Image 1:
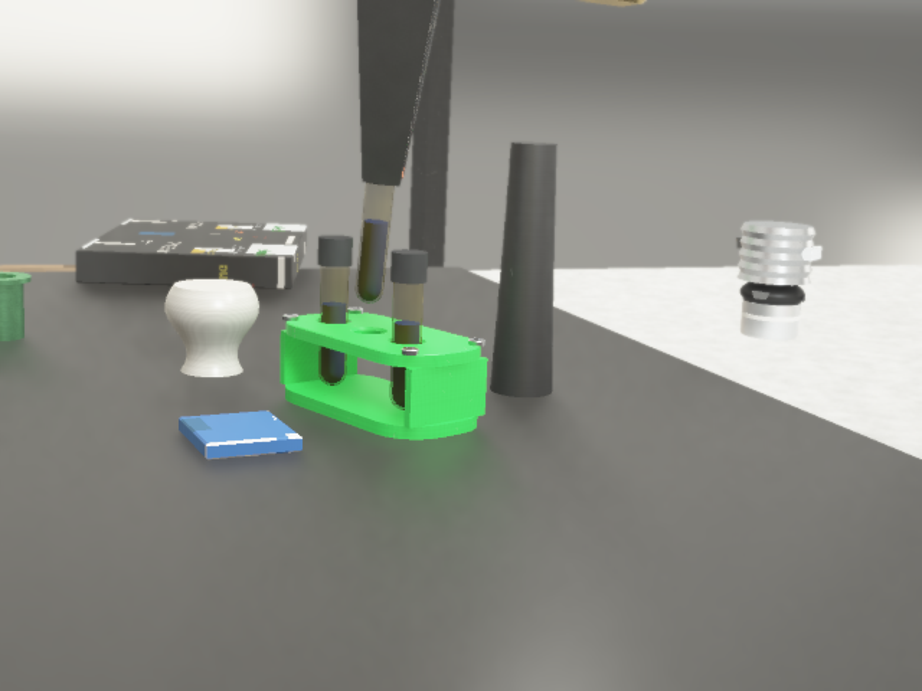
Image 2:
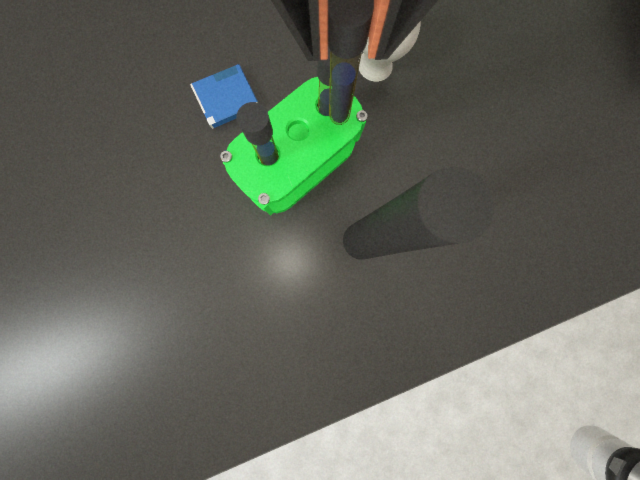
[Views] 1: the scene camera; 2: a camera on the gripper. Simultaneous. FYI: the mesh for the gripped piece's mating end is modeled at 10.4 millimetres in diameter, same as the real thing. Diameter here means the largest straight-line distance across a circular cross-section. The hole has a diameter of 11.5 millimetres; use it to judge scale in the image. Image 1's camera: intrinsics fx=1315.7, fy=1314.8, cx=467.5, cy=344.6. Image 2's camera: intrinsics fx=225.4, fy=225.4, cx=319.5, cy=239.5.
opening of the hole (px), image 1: (368, 330)
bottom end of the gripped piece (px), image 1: (367, 302)
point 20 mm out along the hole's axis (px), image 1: (370, 274)
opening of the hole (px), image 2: (298, 129)
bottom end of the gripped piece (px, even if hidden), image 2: (339, 118)
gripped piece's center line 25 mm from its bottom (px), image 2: (342, 84)
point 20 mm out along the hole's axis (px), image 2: (295, 103)
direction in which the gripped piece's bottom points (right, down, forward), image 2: [0.03, 0.01, 1.00]
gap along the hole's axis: 6.3 mm
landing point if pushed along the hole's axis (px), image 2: (337, 126)
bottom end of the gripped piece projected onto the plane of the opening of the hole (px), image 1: (367, 319)

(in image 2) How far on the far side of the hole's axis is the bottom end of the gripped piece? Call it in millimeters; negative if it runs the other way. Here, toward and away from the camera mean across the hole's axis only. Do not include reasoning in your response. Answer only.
3.1

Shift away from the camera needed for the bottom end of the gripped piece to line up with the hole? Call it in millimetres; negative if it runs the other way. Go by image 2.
-3.1

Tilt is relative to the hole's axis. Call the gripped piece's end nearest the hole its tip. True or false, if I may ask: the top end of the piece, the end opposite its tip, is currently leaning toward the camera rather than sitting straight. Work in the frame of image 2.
True

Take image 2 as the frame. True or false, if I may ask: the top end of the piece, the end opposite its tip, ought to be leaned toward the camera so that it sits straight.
False

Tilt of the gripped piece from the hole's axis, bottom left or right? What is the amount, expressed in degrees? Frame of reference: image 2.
right, 4 degrees

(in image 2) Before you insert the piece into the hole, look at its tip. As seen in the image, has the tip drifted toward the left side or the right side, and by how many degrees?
The right side, 4 degrees
